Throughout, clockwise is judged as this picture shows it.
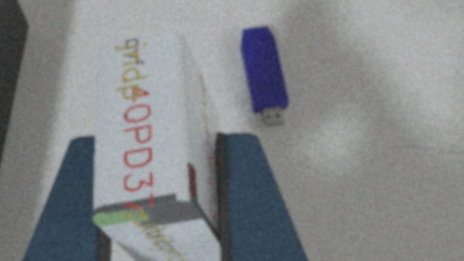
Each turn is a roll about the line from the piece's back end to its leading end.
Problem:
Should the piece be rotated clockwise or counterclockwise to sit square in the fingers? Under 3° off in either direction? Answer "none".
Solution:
Clockwise
